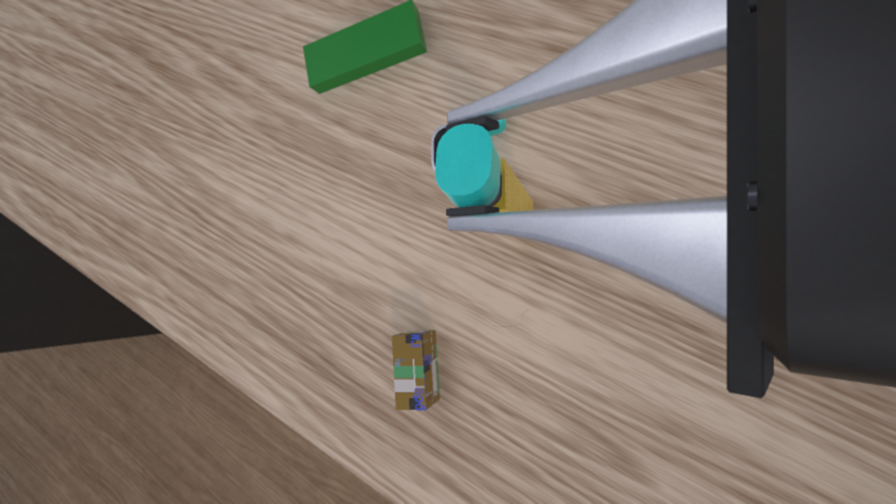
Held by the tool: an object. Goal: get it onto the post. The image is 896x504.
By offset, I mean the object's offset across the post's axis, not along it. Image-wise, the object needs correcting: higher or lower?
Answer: Higher

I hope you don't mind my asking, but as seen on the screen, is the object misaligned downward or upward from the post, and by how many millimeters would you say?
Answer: Downward, 10.9 mm

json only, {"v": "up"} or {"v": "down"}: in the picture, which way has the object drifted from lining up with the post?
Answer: {"v": "down"}

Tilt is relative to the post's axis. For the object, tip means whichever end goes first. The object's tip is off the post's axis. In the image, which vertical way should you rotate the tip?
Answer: Up

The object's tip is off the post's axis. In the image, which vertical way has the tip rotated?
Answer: Down

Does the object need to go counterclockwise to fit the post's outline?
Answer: Yes

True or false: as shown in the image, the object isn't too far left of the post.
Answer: True
